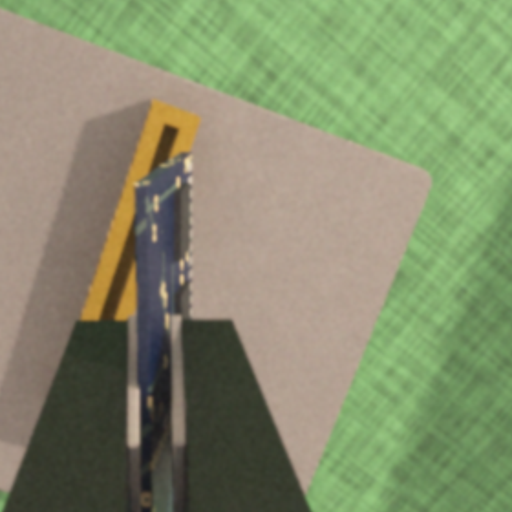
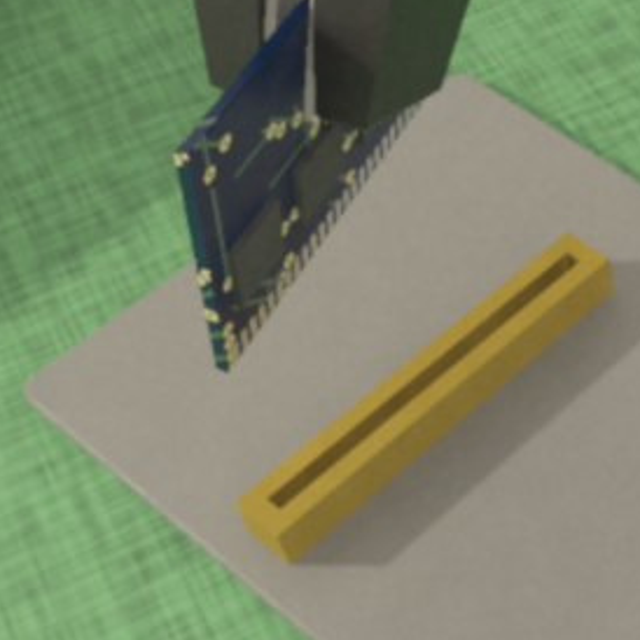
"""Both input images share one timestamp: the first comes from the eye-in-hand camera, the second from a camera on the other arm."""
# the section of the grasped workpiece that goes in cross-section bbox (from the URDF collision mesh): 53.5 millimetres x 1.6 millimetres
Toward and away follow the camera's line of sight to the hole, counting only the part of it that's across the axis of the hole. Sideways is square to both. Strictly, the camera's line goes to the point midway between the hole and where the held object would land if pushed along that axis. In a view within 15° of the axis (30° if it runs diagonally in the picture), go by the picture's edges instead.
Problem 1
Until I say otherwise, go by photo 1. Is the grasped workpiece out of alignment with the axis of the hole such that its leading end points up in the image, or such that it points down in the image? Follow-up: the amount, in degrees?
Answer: Down, 1 deg
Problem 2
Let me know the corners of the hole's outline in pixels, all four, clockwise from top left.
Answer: (164, 123), (179, 128), (81, 418), (66, 413)
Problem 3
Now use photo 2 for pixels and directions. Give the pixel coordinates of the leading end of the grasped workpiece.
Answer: (336, 214)
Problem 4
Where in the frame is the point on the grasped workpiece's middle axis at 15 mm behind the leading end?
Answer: (329, 139)
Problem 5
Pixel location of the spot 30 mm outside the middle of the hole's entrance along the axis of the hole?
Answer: (389, 226)
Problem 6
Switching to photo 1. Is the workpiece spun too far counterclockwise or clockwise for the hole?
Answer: Counterclockwise
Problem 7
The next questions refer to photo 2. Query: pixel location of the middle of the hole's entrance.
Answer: (432, 373)
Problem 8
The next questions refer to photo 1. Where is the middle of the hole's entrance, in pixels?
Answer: (121, 276)
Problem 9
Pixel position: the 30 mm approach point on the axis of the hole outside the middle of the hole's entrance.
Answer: (122, 317)
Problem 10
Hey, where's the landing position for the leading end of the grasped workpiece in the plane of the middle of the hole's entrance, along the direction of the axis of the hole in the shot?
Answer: (178, 290)
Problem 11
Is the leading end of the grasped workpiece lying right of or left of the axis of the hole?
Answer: Right
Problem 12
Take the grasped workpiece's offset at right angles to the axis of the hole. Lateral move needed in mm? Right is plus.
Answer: -10 mm
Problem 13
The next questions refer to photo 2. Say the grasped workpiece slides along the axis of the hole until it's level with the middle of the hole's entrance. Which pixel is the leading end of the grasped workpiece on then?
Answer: (377, 340)
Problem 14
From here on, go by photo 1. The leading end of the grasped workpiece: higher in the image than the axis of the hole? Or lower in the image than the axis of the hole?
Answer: Lower
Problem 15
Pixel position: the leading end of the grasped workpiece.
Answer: (187, 327)
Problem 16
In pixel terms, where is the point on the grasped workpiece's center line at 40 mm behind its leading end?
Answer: (145, 405)
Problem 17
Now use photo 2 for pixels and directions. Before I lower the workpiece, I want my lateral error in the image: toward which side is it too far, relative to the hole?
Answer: The left.
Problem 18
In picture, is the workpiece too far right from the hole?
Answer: No
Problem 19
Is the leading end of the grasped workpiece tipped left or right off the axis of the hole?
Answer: Left
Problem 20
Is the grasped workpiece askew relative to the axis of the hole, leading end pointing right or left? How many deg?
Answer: Left, 7 deg
